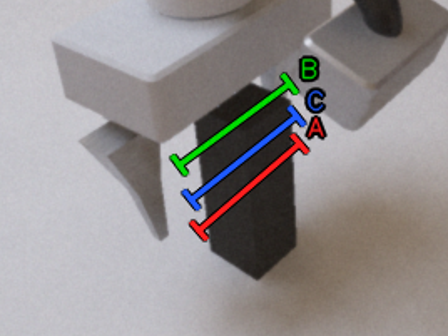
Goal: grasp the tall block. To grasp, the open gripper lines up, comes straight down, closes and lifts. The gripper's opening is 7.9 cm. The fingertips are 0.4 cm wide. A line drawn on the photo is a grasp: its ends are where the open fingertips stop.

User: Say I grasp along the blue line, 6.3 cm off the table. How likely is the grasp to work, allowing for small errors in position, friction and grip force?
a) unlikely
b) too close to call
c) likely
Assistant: c
